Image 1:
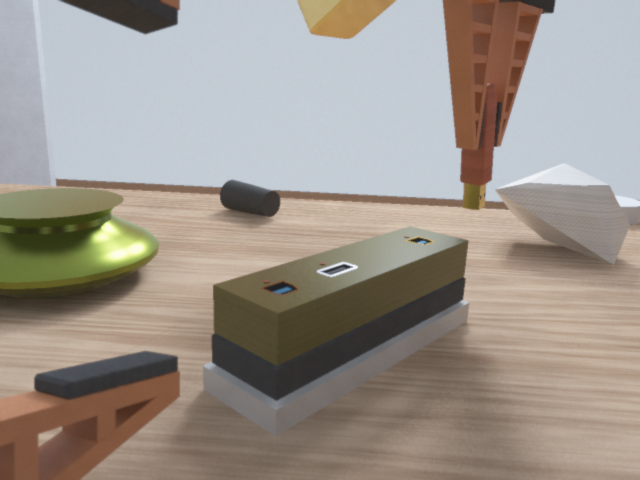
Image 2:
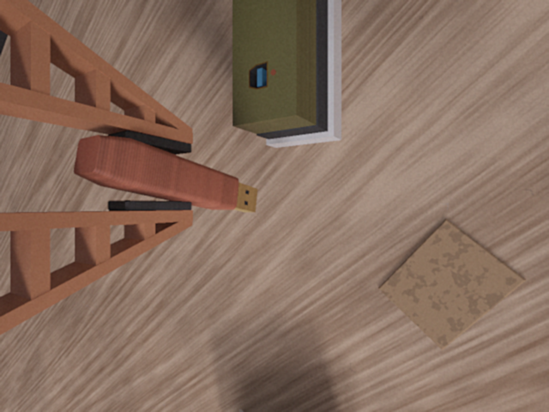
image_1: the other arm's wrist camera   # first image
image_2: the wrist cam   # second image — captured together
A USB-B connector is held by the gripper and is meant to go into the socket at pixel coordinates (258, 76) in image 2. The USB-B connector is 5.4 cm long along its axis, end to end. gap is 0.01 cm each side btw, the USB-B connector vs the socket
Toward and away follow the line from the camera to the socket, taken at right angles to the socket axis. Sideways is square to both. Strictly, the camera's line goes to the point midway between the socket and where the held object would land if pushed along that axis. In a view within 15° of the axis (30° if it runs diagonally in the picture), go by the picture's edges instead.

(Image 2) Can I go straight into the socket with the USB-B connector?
No. Tilt the USB-B connector's tail end 8° toward the bottom of the picture and 4° to the near side, pivoting on its leading end. Move the USB-B connector 42 mm toward the top of the picture and 16 mm to the far side. Then slide it straight in.
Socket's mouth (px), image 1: [420, 240]
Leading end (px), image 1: [474, 207]
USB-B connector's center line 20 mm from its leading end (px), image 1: [476, 163]
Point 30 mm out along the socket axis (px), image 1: [428, 164]
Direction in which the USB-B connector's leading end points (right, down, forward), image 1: [0.06, 0.92, 0.40]
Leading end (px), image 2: [248, 200]
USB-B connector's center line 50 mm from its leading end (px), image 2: [104, 159]
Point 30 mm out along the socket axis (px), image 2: [196, 39]
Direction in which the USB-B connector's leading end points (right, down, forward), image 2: [0.54, 0.16, 0.83]
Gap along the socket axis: 7 mm
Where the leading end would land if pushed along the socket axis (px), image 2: [260, 201]
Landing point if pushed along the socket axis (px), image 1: [472, 222]
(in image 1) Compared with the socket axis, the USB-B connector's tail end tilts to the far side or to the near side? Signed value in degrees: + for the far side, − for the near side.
-8
